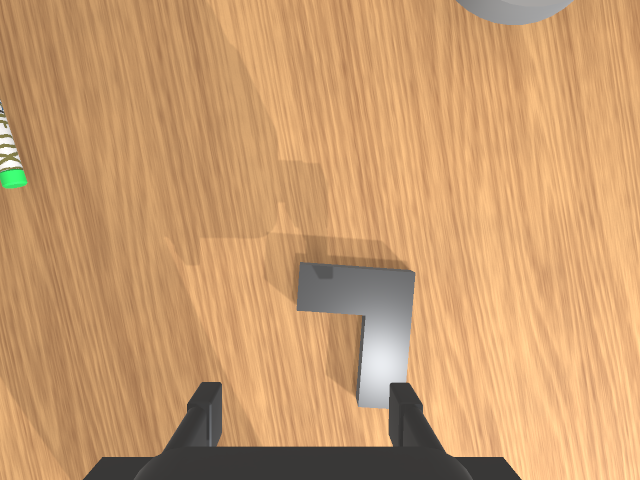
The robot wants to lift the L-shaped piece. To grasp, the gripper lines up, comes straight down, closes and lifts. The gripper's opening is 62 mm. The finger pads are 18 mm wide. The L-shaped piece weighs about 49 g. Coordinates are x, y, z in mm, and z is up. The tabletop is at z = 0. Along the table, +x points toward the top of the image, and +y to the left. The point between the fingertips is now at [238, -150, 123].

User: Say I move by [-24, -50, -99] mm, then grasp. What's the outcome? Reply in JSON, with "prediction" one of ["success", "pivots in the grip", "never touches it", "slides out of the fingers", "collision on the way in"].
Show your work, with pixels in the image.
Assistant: Open fingertips: [339, 375] and [440, 375]
Their height above the table: 23 mm
Way in: clear.
Between the pads: nothing. They close 9 mm short of it.
Answer: {"prediction": "never touches it"}

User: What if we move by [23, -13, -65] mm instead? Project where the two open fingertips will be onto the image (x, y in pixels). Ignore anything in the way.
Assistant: [272, 311] and [391, 312]

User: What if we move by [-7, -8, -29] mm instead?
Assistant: [252, 393] and [393, 394]

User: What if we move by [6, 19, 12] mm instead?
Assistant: [159, 407] and [340, 407]

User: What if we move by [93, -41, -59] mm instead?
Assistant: [325, 172] and [449, 174]
